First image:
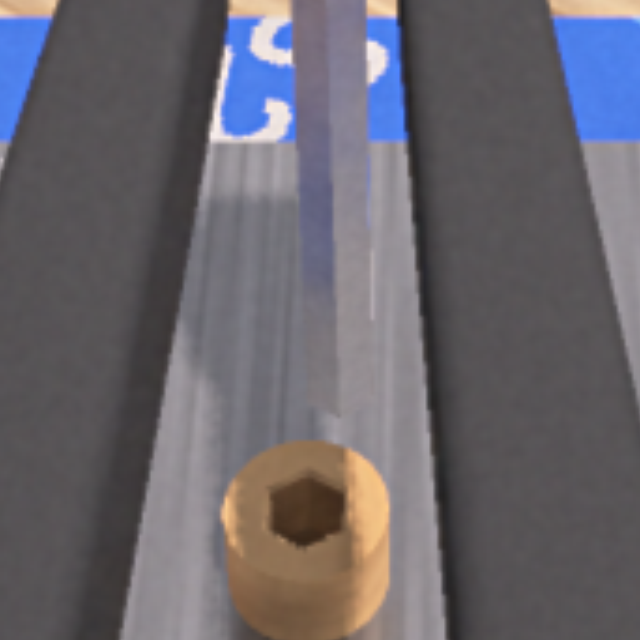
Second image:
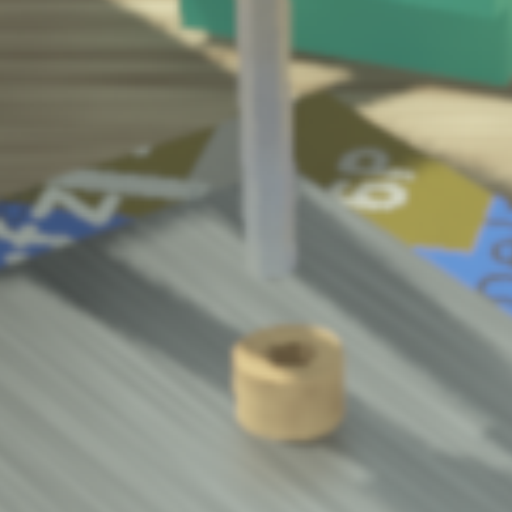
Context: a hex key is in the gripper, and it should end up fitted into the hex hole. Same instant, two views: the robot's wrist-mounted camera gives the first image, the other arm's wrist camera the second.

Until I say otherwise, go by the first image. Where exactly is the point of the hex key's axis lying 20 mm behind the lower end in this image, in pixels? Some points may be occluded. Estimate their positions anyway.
[333, 162]
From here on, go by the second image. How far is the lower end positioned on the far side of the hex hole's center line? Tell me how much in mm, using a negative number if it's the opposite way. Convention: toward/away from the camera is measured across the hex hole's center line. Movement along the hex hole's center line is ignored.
-2.2
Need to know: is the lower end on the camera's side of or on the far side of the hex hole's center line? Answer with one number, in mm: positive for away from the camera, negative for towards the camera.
-2.2
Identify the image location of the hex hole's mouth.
[289, 352]
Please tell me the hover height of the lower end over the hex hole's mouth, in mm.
10.4
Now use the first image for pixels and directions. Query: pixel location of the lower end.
[341, 390]
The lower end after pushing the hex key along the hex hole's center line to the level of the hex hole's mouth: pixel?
[344, 496]
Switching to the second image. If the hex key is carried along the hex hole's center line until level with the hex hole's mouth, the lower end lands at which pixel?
[274, 364]
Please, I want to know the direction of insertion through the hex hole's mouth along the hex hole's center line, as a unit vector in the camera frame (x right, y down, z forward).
[0.00, 0.78, 0.62]
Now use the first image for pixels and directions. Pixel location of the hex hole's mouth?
[306, 508]
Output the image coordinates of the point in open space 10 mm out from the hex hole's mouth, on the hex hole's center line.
[301, 407]
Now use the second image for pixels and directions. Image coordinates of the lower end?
[271, 269]
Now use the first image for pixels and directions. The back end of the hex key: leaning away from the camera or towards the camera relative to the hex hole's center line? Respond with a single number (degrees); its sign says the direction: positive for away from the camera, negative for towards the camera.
0
